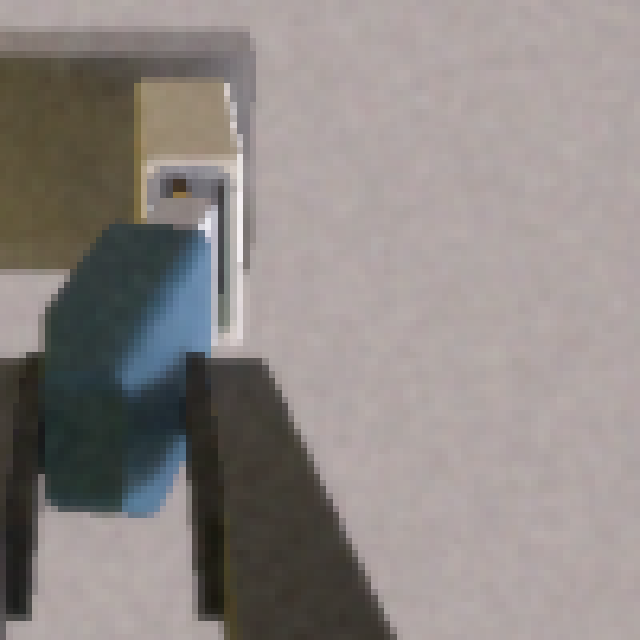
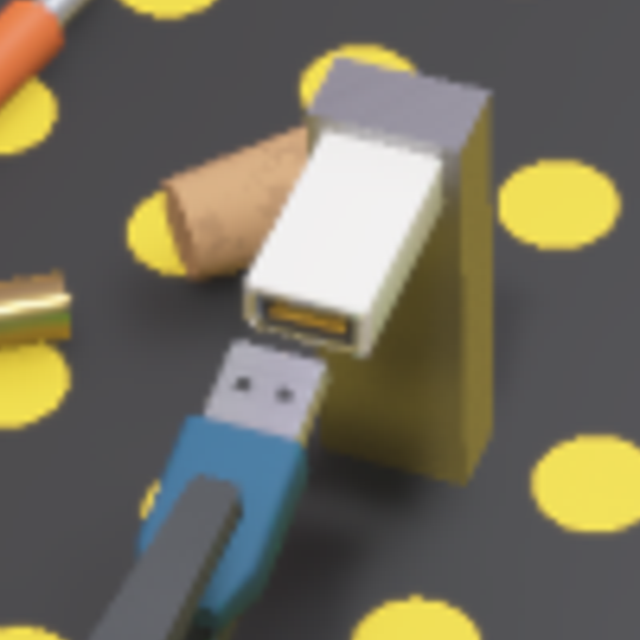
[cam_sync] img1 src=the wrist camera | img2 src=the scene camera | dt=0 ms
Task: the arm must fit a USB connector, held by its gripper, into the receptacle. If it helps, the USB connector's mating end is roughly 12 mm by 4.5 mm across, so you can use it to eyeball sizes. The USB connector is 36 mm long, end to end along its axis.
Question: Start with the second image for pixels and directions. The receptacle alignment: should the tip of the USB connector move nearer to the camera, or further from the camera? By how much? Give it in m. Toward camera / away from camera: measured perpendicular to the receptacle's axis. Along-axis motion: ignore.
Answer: 0.001 m nearer
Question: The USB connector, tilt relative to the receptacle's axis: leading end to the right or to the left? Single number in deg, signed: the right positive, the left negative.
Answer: -5
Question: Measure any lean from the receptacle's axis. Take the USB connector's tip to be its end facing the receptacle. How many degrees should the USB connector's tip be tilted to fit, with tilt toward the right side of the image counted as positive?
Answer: 5°
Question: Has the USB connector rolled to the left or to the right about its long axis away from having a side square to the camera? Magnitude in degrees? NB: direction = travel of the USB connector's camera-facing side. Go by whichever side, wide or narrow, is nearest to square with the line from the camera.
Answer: 17 degrees left
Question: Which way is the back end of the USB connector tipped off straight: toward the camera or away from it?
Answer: The back end is tipped away from the camera.
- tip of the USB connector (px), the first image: (187, 271)
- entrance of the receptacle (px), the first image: (190, 253)
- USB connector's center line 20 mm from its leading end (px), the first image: (134, 358)
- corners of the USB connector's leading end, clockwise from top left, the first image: (159, 195), (216, 199), (214, 345), (158, 340)
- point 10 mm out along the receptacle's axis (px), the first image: (194, 291)
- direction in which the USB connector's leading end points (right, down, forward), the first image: [0.18, -0.33, 0.93]
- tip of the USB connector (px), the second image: (281, 360)
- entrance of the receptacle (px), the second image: (305, 320)
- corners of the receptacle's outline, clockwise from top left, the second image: (256, 293), (354, 318), (355, 347), (258, 322)
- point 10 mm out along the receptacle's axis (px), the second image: (276, 377)
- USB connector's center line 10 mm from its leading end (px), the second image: (254, 428)
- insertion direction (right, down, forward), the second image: [0.36, -0.69, 0.62]
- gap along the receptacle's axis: 0.007 m
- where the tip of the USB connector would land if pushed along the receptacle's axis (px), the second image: (301, 321)
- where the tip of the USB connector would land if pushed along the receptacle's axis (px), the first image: (184, 246)
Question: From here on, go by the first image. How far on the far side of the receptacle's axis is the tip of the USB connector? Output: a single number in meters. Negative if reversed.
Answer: -0.001
